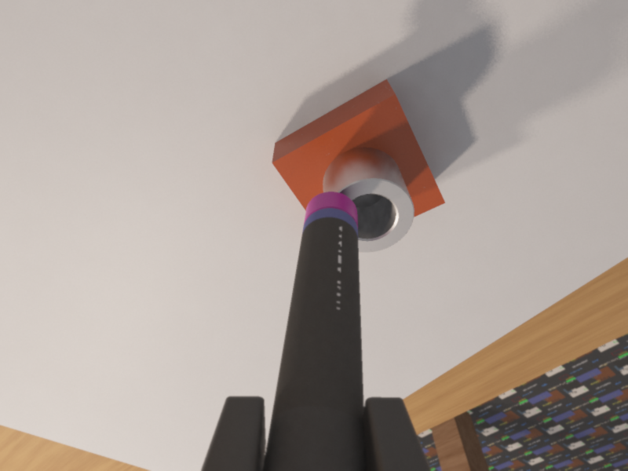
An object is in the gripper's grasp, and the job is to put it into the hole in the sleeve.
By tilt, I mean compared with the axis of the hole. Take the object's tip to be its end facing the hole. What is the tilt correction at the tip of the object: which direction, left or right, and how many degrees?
Left, 5°

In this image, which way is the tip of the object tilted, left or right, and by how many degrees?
Right, 5 degrees

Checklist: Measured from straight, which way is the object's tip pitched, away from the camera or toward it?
The tip is pitched 2° away from the camera.

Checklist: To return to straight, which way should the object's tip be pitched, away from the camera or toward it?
The tip should be pitched 2° toward the camera.

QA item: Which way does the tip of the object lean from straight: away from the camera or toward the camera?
The tip leans 2° away from the camera.

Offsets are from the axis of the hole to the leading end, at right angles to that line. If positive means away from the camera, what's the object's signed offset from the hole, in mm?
-8 mm

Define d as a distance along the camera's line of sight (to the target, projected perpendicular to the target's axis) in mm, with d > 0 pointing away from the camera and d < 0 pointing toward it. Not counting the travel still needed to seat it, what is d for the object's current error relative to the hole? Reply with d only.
-8

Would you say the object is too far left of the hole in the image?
Yes

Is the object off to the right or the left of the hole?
It's off to the left.

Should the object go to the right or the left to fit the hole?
It should go to the right.
